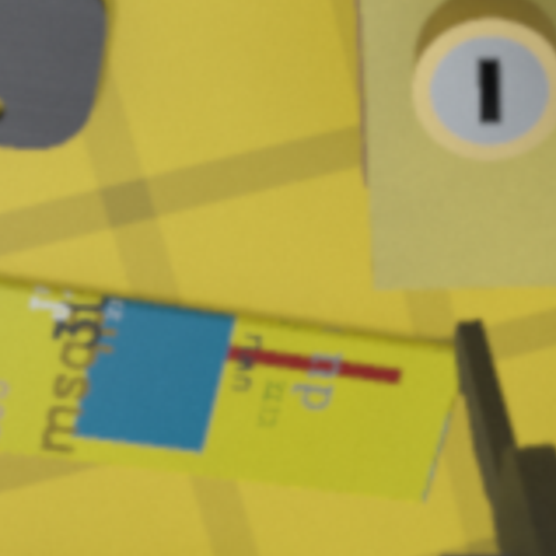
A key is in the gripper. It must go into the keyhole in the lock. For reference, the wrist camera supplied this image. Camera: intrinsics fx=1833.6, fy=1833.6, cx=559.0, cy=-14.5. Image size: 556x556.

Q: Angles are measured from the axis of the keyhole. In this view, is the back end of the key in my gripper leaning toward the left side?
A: No
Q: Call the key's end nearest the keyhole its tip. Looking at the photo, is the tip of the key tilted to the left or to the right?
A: To the left.
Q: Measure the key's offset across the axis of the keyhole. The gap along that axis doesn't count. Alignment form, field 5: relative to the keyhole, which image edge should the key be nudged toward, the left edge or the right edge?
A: Right edge
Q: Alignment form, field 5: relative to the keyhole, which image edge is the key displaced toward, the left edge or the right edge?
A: Left edge
